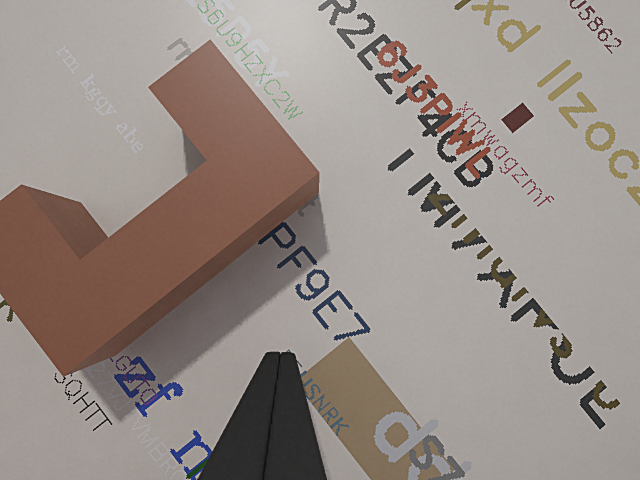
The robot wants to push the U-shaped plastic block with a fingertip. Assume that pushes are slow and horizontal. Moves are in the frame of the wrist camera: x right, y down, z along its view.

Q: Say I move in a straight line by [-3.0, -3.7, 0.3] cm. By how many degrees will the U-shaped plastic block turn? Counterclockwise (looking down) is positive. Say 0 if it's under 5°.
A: 0
